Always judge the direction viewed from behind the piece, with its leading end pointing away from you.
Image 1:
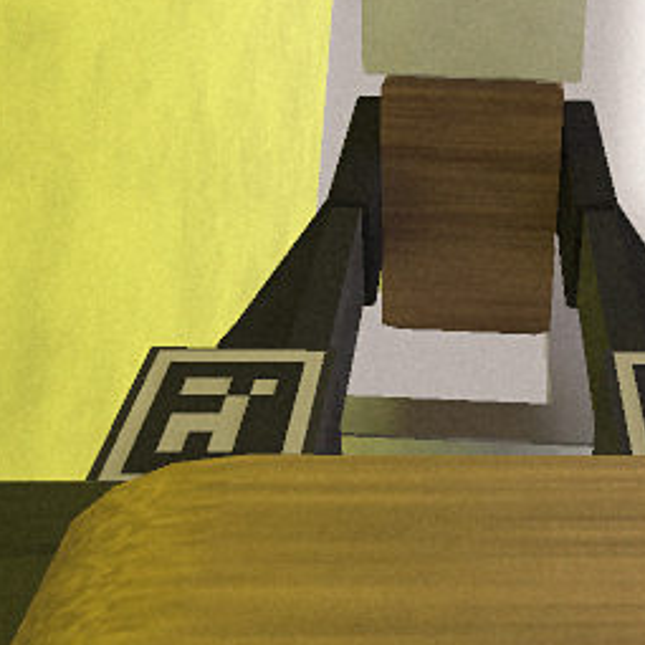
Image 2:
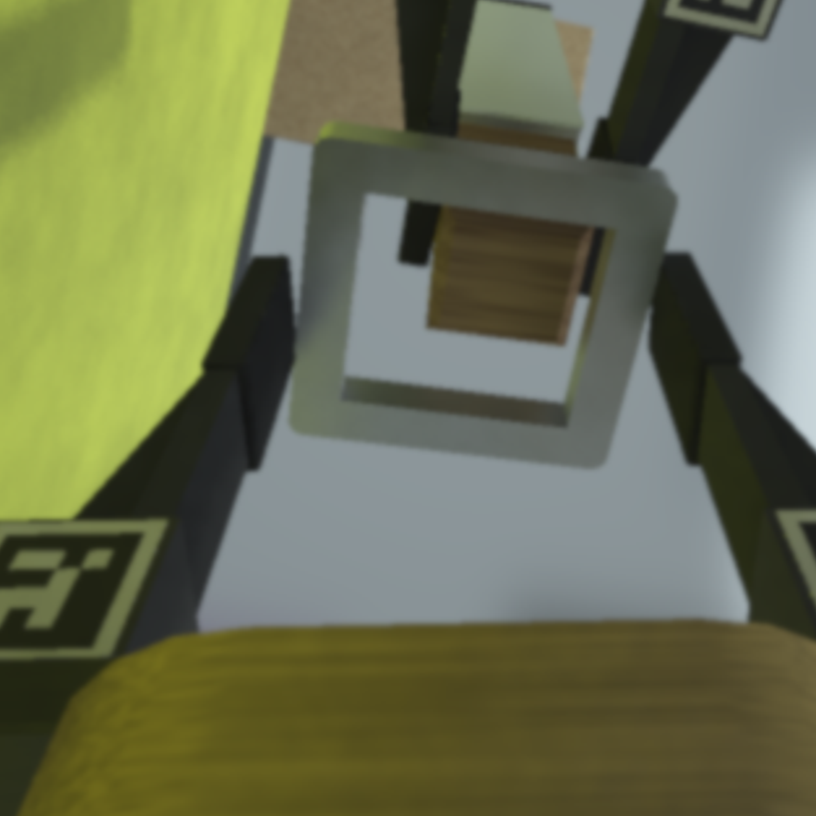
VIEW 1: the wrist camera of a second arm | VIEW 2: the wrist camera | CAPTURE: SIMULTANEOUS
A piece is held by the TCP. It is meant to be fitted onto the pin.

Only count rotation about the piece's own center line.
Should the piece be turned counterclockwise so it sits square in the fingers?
Yes
